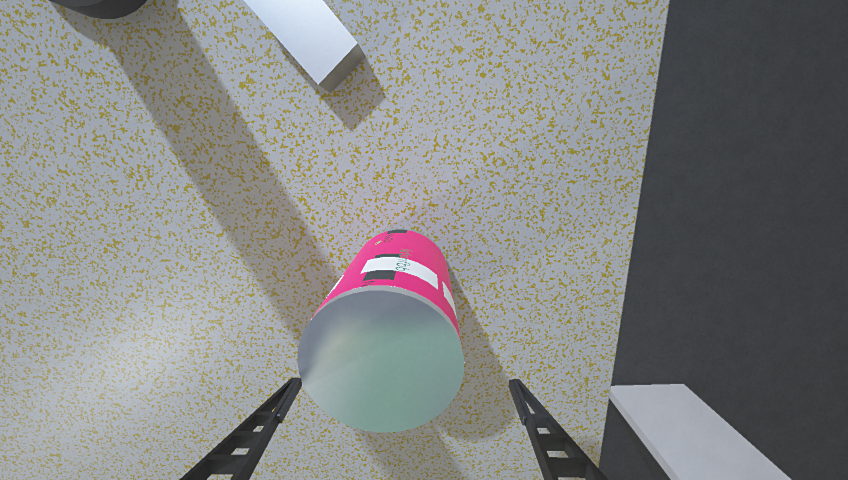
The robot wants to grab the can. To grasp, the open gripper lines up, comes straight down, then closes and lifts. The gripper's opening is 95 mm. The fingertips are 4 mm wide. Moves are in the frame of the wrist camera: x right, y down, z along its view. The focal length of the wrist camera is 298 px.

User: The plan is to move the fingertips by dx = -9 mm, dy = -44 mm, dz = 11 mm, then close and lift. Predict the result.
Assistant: It slips out as the fingers close.

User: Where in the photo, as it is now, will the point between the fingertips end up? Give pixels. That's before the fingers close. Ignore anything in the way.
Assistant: (389, 281)

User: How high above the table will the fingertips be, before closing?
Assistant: 86 mm

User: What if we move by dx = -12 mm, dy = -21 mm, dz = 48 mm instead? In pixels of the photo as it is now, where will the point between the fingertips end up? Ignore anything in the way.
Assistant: (390, 311)

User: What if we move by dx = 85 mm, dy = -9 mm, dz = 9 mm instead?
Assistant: (579, 355)
